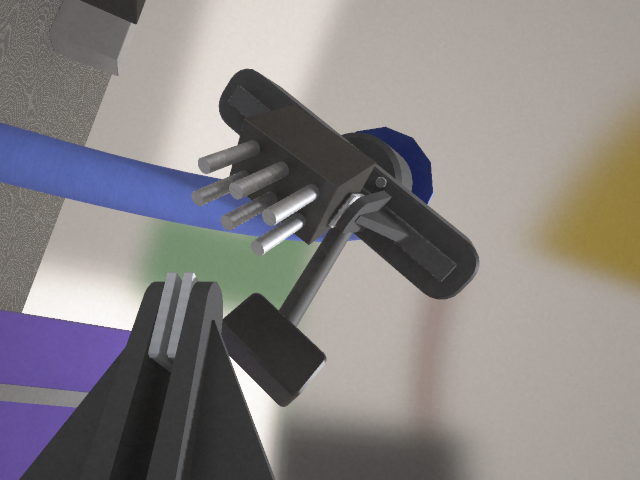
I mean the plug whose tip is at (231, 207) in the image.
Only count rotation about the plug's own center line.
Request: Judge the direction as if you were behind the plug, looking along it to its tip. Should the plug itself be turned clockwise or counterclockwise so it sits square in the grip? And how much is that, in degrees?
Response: counterclockwise, 4°
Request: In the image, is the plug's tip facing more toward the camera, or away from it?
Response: toward
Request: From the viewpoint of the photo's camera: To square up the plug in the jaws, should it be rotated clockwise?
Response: yes
